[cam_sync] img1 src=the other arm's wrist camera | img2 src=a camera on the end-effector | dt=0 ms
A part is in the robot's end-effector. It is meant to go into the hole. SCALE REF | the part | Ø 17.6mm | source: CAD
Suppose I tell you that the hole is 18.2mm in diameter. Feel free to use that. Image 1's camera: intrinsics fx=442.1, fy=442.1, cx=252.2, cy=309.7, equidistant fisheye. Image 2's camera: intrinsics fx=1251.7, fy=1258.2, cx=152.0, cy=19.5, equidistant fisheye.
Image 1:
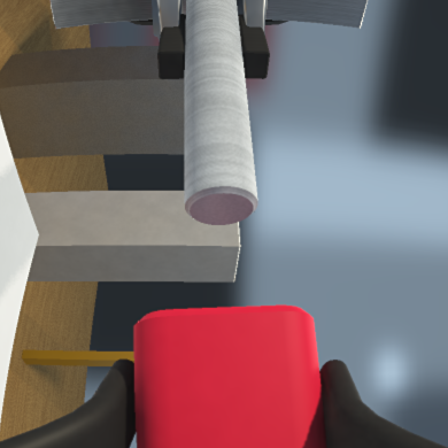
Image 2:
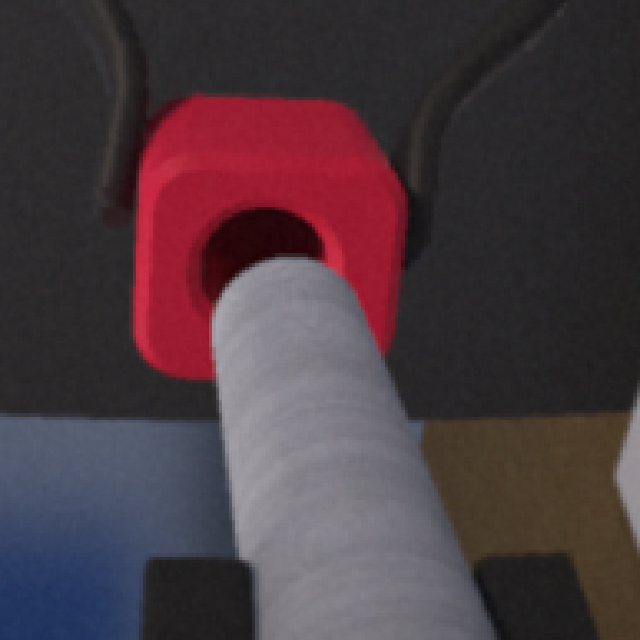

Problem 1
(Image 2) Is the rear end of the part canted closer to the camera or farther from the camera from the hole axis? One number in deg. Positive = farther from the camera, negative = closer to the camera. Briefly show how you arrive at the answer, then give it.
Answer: If it were straight, the part would be seen about 26° from end-on
It's seen about 25° from end-on
Its rear end leans 26 - 25 = 1° closer to the camera, so its tip points farther from the camera
Answer: -1

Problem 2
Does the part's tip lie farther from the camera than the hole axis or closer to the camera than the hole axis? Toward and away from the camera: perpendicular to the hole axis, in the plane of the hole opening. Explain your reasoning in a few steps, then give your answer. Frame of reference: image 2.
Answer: Image 2: tip at [286, 324], hole at [265, 272]
Image 1: tip at [221, 210], hole at [226, 327]
Let g be the gap along the axis, d the offset away from image 2's camera, and s the offset to the right in image 2
s ≈ 1.2 mm
In image 2 it looks 6.4 mm out along the axis: 0.39 g + 0.92 d - 0.01 s = 6.4
In image 1 it looks 27.9 mm out along the axis: 0.96 g - 0.25 d + 0.09 s = 27.9
Solving: g = 27.7 mm, d = -4.8 mm
Answer: closer
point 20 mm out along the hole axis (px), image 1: [221, 247]
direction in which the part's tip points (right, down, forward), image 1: [0.08, 0.95, -0.29]
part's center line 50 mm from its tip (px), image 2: [351, 572]
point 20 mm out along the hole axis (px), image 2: [278, 334]
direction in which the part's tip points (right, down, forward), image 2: [-0.01, -0.18, 0.98]
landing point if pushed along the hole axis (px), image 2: [266, 239]
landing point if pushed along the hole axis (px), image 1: [227, 321]
